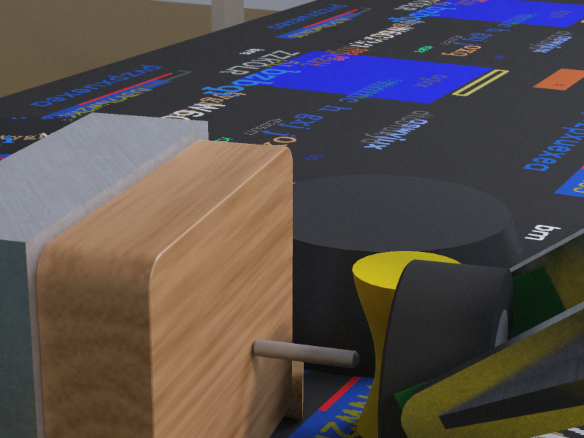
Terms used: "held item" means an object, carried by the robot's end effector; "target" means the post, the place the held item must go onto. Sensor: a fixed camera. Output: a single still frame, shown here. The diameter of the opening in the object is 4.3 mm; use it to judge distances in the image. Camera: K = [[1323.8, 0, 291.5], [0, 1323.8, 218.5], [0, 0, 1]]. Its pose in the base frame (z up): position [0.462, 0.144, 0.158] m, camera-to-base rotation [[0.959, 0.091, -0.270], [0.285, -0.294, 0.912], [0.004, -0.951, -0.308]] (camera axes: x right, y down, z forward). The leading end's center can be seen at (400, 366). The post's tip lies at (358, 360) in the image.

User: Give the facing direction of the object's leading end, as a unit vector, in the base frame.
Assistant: [-1.00, -0.01, 0.00]
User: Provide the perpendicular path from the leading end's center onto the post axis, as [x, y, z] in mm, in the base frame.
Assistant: [0.0, -4.3, 2.2]
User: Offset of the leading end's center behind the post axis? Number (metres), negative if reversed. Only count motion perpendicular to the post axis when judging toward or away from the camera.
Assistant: 0.005
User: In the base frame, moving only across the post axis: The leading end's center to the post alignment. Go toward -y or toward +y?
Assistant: -y
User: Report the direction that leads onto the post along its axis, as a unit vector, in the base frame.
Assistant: [-1.00, 0.00, 0.00]
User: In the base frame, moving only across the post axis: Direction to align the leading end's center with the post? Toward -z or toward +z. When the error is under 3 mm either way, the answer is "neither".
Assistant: neither
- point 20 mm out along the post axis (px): (450, 371)
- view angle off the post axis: 78 degrees
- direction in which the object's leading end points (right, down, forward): [-0.96, -0.09, 0.26]
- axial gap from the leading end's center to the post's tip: 0.008 m
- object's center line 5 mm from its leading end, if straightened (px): (423, 368)
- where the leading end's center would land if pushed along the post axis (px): (363, 361)
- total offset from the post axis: 0.005 m
